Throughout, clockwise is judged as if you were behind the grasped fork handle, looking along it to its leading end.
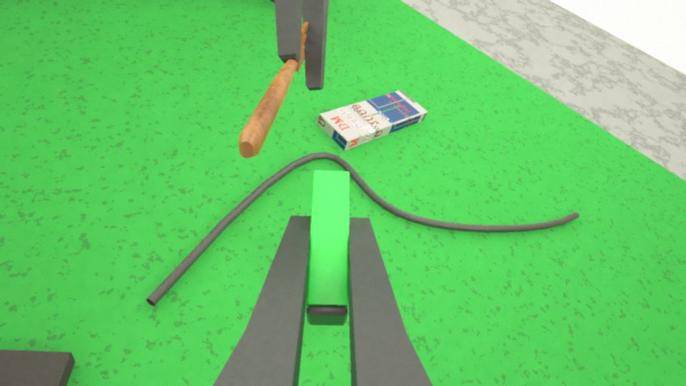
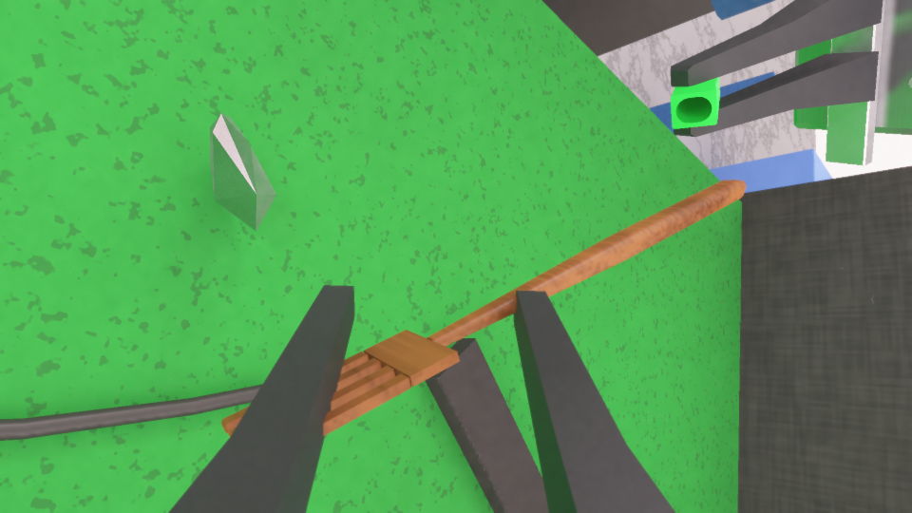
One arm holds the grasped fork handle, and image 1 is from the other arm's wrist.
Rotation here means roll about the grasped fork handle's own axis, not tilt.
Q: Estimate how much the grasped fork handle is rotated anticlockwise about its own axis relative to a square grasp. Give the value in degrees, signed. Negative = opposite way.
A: 27

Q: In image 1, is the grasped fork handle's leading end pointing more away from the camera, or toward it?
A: Toward

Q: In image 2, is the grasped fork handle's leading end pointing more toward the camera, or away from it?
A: Away

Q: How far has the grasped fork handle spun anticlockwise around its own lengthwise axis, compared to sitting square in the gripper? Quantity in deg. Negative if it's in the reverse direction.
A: 27
